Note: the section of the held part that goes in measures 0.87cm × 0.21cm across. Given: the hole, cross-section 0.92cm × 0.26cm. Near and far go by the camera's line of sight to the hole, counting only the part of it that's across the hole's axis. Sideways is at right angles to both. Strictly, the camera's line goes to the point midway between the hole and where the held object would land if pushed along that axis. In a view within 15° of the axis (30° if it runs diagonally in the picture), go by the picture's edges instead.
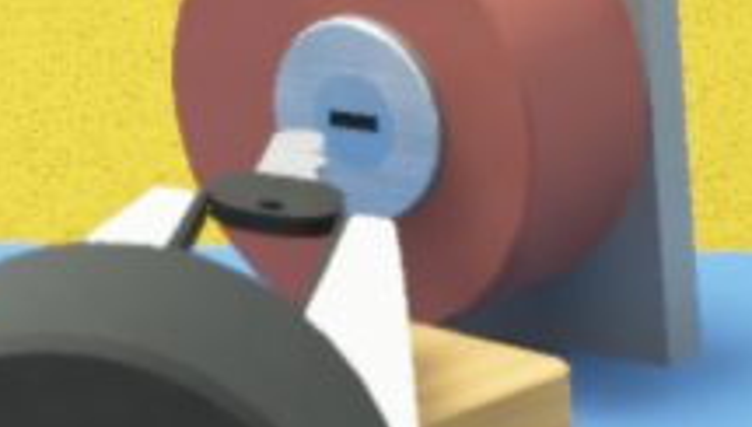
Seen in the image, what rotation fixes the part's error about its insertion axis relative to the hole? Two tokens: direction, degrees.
anticlockwise 10
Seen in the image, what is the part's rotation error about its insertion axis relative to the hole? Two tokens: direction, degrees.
clockwise 10
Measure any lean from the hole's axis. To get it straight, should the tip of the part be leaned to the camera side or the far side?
Lean it 28° to the camera side.
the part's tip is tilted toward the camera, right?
no
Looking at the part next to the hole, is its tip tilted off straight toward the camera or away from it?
Its tip is tilted off away from the camera.
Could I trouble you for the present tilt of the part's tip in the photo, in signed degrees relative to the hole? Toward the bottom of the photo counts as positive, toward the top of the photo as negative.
-12°
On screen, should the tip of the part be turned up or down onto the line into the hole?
down
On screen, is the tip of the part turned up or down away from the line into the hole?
up
